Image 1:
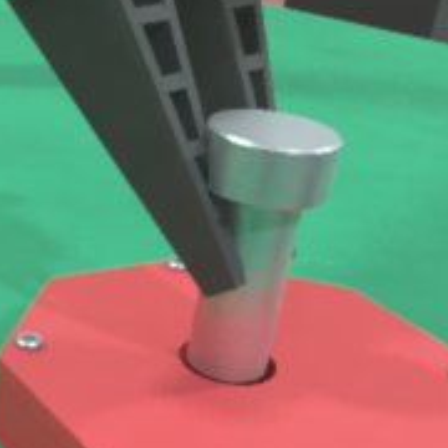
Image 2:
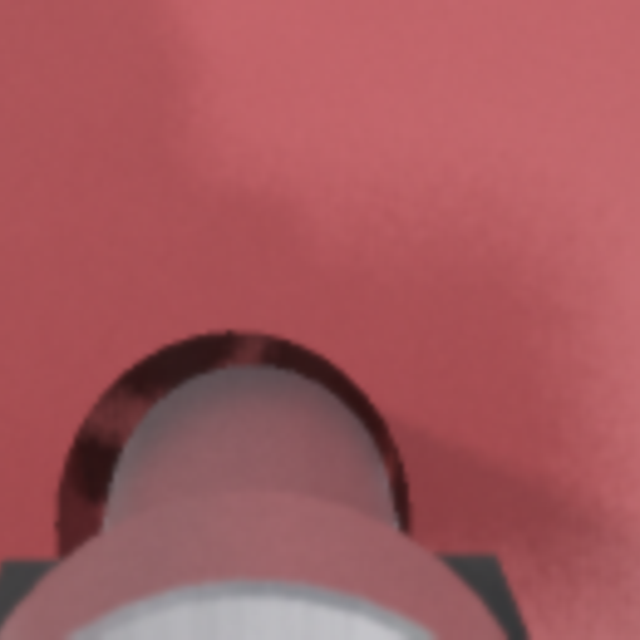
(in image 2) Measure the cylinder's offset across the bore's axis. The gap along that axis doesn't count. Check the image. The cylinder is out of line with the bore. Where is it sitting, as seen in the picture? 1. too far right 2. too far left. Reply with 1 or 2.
1
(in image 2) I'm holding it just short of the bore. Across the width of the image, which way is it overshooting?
To the right.
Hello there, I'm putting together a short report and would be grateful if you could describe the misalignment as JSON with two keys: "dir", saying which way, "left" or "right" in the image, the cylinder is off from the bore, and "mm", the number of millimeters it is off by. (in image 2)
{"dir": "right", "mm": 1.1}
